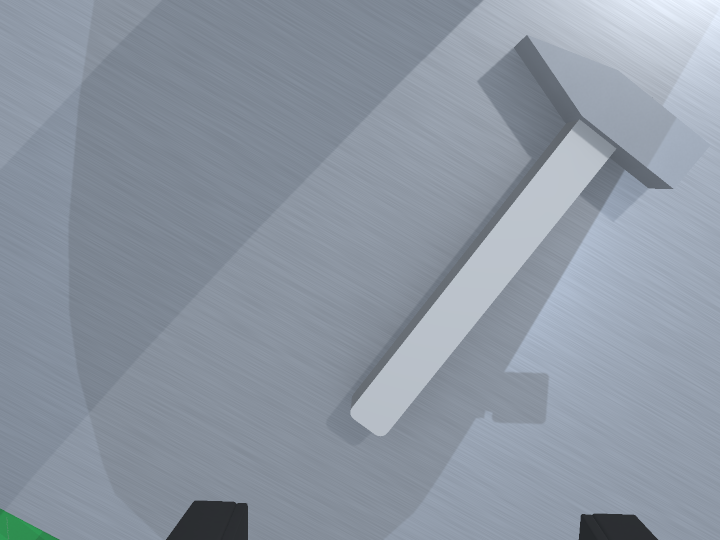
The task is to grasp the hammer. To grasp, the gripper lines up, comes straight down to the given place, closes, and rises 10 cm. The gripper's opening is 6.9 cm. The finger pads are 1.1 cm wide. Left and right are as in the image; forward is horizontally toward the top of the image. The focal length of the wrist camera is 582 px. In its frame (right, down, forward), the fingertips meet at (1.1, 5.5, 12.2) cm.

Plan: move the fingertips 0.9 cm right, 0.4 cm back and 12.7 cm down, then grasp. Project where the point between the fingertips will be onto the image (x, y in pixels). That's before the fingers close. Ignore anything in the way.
(413, 363)

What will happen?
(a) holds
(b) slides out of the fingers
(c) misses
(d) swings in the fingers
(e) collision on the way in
d

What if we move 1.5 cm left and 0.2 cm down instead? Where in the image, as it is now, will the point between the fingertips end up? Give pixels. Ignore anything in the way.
(342, 524)

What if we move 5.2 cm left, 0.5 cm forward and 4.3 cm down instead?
(217, 422)

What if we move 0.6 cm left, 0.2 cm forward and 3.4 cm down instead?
(380, 451)
